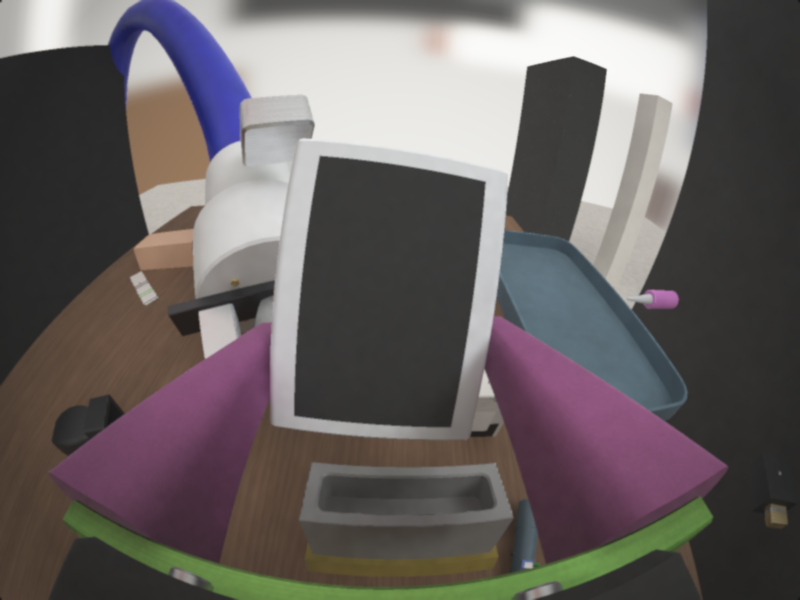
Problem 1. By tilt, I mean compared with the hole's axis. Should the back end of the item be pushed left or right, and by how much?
Left, 4°
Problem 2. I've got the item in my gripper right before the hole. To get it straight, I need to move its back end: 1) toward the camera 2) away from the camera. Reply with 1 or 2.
1
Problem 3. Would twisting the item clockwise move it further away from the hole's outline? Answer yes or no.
No
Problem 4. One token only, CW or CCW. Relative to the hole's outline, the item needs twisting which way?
CW
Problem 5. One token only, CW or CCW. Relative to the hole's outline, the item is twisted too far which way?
CCW
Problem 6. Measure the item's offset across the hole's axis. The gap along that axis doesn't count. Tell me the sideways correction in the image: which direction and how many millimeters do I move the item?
Right, 13.1 mm
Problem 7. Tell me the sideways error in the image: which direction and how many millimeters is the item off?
Left, 13.1 mm
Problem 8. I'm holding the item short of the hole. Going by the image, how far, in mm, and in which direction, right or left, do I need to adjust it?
13.1 mm, right
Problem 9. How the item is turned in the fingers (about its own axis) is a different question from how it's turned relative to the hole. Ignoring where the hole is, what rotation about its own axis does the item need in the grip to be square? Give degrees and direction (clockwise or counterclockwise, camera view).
6° clockwise
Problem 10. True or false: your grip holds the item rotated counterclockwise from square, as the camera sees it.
True
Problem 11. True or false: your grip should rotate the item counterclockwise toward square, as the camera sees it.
False
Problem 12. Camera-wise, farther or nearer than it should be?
Farther
